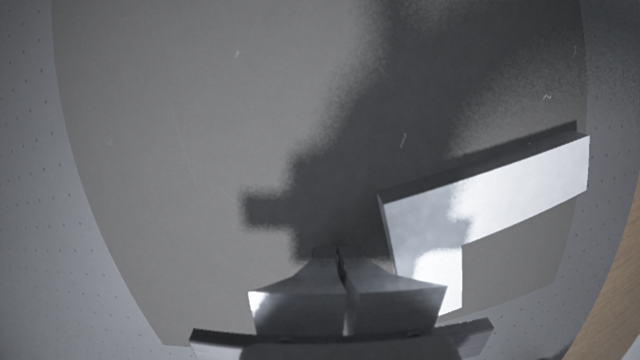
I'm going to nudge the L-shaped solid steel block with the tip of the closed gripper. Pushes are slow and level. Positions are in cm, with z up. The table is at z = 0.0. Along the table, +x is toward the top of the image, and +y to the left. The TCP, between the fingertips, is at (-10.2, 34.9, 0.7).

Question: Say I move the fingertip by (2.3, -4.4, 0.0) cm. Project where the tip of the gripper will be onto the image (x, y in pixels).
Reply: (442, 211)

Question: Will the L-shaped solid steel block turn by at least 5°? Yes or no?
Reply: Yes

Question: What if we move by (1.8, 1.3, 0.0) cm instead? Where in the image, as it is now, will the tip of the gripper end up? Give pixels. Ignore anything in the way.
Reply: (305, 226)

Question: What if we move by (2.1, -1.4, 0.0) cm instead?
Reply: (372, 218)
